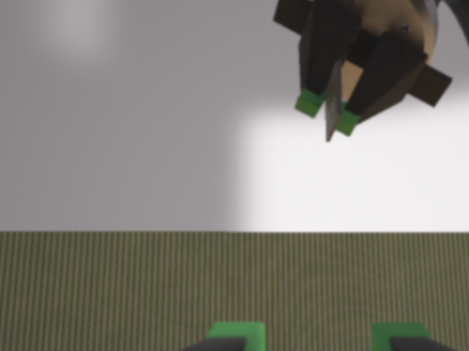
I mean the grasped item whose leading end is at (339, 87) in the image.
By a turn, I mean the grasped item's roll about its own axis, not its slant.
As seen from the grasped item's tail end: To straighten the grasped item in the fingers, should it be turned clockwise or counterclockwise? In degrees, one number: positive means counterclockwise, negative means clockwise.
26.5
